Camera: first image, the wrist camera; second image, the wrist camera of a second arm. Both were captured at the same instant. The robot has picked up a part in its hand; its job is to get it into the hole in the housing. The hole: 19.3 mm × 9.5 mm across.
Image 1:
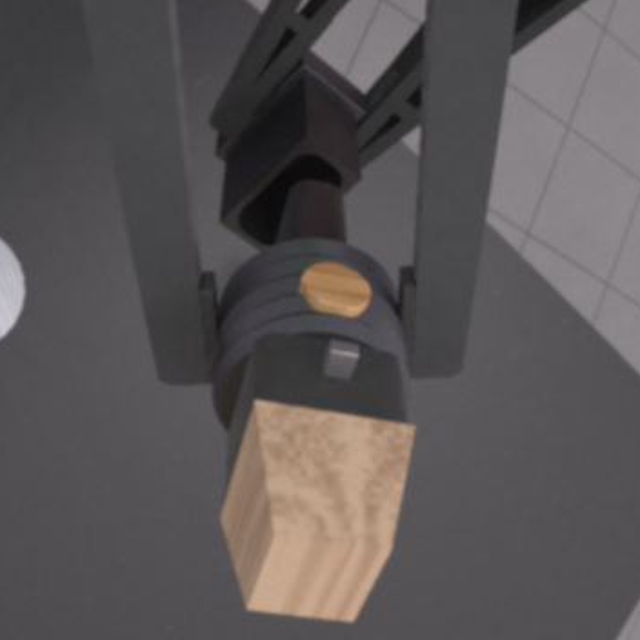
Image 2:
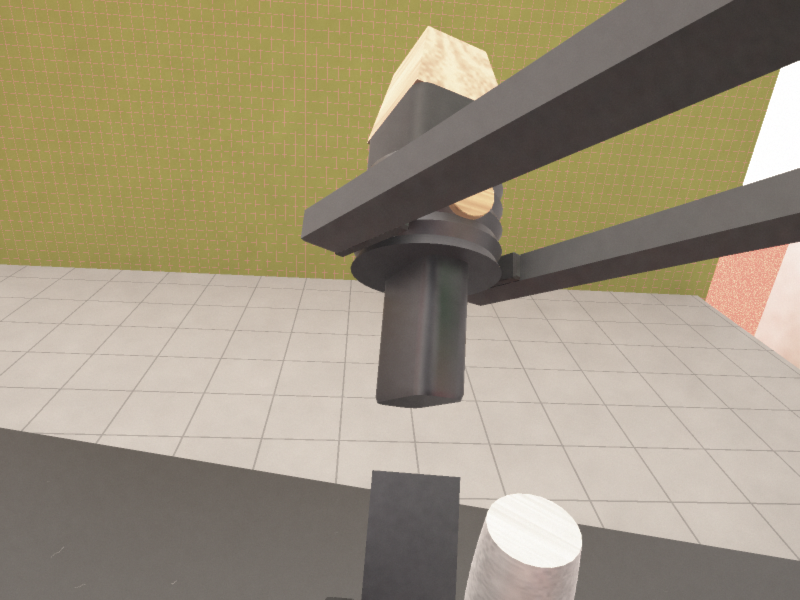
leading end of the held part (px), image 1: [306, 227]
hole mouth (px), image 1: [289, 201]
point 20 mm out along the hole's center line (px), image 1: [289, 276]
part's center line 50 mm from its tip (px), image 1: [313, 480]
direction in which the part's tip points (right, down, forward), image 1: [-0.03, -0.66, 0.75]
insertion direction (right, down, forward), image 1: [-0.03, -0.66, 0.75]
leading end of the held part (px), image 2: [416, 402]
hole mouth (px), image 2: [416, 473]
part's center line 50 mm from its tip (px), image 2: [434, 126]
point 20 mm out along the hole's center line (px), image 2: [424, 347]
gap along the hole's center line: 11 mm
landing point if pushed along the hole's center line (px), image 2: [412, 473]
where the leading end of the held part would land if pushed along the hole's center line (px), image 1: [305, 190]
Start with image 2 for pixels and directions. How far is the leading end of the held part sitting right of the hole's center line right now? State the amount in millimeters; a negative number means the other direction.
-1
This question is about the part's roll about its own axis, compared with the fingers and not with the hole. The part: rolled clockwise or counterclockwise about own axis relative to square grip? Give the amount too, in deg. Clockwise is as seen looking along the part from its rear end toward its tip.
clockwise, 15°
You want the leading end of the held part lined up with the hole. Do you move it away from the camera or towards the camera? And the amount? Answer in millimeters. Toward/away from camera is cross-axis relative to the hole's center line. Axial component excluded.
away, 3 mm
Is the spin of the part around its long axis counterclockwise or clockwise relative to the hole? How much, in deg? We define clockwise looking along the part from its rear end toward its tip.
counterclockwise, 28°
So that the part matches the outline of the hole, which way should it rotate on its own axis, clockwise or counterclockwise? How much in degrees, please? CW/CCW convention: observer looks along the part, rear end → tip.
clockwise, 28°
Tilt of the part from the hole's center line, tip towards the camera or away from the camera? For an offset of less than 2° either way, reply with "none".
none
